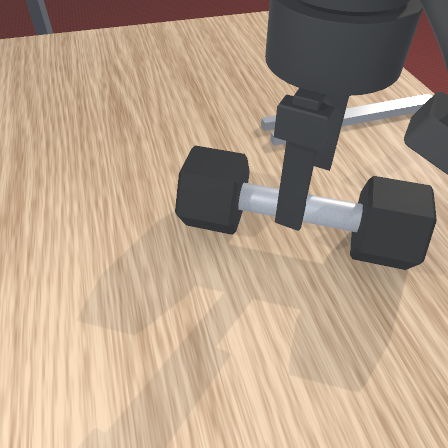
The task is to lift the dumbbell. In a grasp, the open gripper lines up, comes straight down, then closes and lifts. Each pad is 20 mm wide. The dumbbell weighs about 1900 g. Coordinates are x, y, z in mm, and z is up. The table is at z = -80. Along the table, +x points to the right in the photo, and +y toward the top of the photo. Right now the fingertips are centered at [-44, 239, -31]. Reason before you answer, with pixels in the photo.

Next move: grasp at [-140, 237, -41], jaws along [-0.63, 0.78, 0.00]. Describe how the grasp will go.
Open fingertips: [161, 180] and [214, 230]
Their height above the table: 39 mm
Way in: clear.
The fingers overlap it by 25 mm from their tips.
They meet a corner or a slope.
That's too steep for friction to hold.
Answer: It slips out of the fingers as they lift.
